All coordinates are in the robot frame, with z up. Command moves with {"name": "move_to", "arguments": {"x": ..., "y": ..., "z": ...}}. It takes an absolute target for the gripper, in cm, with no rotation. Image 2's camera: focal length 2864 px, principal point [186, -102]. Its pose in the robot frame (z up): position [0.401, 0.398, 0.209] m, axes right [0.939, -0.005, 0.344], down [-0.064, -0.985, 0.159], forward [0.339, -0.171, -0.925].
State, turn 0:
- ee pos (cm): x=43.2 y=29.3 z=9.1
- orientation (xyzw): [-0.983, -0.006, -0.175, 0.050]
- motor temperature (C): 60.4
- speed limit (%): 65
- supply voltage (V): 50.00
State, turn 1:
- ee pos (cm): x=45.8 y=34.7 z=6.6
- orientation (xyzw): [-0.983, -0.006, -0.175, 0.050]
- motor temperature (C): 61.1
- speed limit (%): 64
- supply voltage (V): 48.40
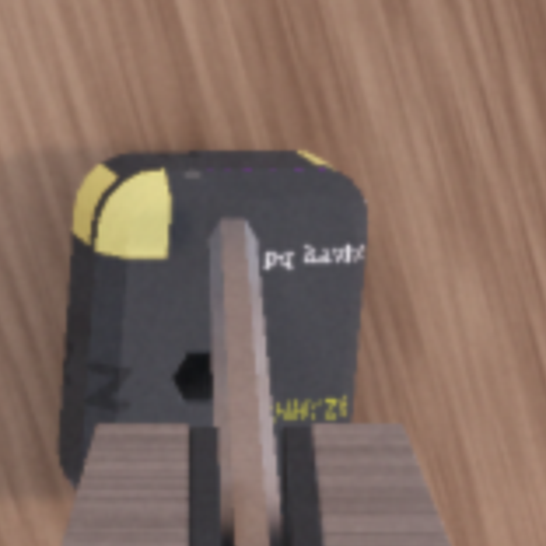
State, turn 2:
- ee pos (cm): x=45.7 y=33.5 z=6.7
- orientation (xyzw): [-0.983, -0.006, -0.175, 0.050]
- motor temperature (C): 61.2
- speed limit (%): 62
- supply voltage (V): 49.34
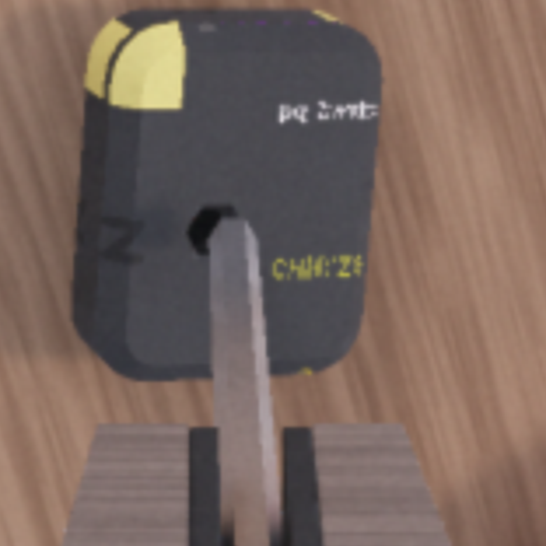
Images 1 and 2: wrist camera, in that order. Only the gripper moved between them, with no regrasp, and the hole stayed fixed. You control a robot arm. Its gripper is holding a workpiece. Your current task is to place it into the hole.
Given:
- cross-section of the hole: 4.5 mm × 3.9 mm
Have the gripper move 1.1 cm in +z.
{"name": "move_to", "arguments": {"x": 45.7, "y": 33.5, "z": 7.8}}
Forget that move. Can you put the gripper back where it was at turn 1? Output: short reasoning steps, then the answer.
Now at x=45.7 y=33.5 z=6.7
Move by x=0.1 y=1.2 z=-0.1
x: 45.7 + 0.1 = 45.8
y: 33.5 + 1.2 = 34.7
z: 6.7 - 0.1 = 6.6
Answer: {"name": "move_to", "arguments": {"x": 45.8, "y": 34.7, "z": 6.6}}
